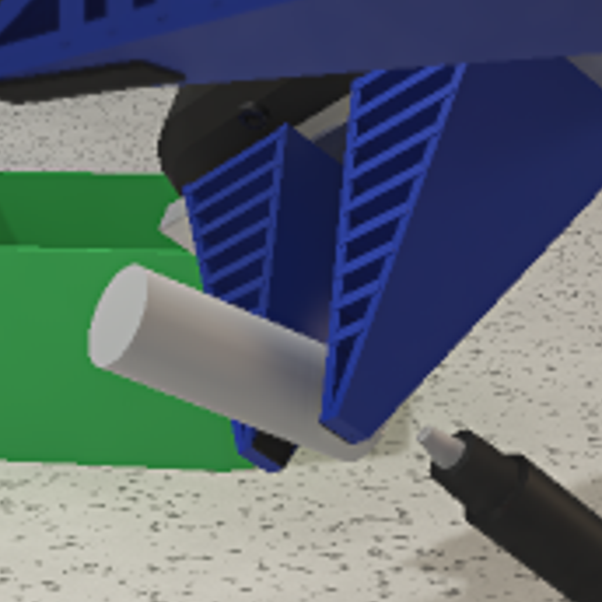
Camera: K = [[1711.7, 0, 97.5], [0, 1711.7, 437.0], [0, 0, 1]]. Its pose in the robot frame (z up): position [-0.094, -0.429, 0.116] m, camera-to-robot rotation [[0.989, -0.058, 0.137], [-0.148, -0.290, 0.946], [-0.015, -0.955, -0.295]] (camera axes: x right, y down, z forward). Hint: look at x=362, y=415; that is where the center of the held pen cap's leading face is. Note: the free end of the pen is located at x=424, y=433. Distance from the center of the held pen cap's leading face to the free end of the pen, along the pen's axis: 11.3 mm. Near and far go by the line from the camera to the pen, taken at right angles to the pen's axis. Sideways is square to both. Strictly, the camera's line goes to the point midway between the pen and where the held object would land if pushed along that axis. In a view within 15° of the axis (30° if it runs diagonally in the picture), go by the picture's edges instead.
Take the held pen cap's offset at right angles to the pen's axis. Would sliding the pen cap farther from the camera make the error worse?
No

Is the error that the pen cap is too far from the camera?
No

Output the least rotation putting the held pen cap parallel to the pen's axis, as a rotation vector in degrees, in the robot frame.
[-6, 13, -7]

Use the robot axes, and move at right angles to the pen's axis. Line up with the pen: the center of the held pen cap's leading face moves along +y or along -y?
+y

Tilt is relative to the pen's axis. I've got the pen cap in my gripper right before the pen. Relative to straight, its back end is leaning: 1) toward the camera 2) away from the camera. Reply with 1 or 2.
1

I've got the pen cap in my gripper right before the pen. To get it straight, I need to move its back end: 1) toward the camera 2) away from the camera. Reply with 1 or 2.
2

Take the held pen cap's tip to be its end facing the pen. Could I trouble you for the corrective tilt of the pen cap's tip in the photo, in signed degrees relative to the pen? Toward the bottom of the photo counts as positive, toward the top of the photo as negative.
+12.9°

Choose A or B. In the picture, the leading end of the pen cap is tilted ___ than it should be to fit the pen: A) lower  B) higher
B

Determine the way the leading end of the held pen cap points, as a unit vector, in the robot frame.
[0.88, 0.20, -0.44]

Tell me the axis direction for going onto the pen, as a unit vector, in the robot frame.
[0.77, 0.04, -0.63]
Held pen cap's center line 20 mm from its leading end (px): x=245, y=367
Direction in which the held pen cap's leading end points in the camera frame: [0.84, 0.31, 0.44]
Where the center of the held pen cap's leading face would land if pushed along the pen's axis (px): x=420, y=460
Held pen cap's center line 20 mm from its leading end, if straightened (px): x=255, y=332
